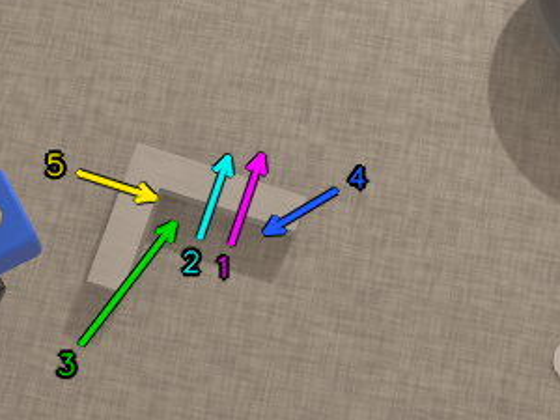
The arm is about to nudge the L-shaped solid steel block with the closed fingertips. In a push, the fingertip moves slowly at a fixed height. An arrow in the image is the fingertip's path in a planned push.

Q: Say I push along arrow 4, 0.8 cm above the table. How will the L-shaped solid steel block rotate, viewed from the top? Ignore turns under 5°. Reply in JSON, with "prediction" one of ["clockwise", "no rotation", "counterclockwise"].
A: {"prediction": "clockwise"}
